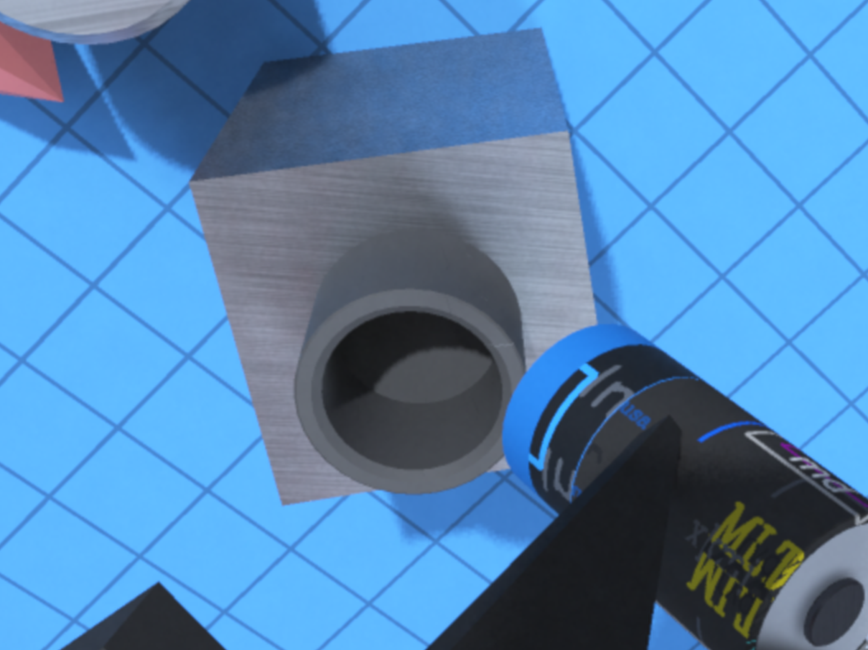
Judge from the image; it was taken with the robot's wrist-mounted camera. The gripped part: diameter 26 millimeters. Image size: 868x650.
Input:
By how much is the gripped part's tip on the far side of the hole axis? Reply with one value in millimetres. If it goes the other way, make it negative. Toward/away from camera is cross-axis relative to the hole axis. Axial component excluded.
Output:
-8

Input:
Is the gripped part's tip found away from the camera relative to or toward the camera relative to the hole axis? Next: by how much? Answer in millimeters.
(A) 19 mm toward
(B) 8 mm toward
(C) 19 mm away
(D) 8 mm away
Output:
B

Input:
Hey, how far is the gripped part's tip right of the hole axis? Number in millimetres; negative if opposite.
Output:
24

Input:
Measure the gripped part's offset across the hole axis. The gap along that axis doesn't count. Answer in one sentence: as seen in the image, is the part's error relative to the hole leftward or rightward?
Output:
Its error is rightward.

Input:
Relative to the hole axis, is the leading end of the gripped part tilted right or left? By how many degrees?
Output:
Left, 31 degrees

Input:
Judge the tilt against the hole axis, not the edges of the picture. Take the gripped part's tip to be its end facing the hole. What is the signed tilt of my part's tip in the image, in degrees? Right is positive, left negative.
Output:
-31°

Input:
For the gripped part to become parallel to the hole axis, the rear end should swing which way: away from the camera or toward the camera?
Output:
Toward
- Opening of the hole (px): [413, 396]
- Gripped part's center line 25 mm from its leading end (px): [695, 499]
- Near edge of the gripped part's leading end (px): [588, 325]
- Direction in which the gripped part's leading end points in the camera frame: [-0.65, -0.47, 0.59]
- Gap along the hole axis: 22 mm
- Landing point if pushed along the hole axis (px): [570, 343]
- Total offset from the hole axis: 25 mm
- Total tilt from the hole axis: 32 degrees
